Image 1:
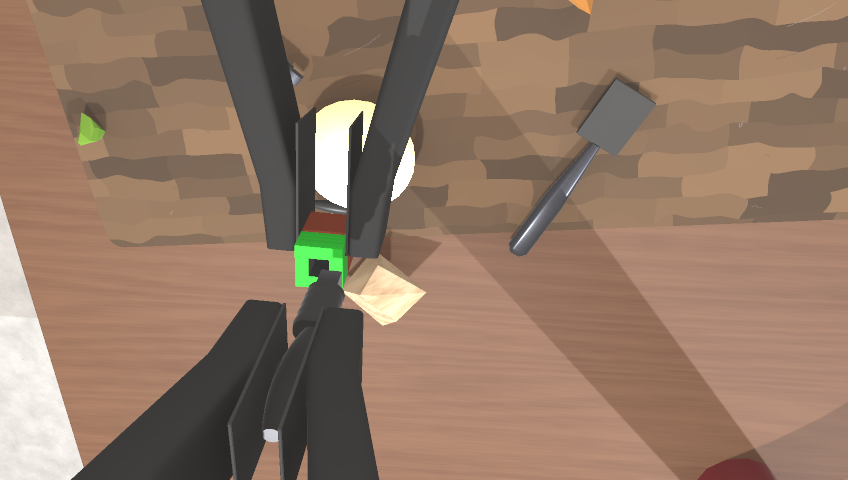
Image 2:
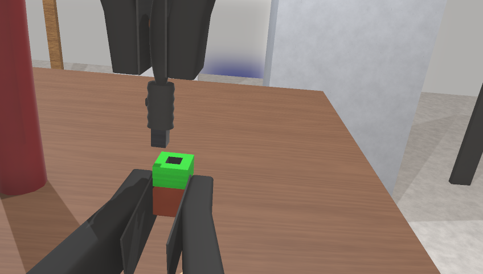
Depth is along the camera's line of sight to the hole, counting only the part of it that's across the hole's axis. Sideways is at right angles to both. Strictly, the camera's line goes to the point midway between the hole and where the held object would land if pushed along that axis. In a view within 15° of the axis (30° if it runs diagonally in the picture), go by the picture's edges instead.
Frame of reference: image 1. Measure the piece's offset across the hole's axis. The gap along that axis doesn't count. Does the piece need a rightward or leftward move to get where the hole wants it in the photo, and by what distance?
Leftward, 4.7 mm
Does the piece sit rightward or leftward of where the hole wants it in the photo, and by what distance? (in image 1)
Rightward, 4.7 mm
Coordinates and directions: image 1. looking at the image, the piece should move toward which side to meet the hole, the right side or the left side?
the left side
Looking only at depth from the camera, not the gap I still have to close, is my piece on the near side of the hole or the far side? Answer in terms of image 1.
It's on the near side.
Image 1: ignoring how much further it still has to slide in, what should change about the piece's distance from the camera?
make it farther
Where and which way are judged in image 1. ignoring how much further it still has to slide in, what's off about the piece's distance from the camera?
it's too close
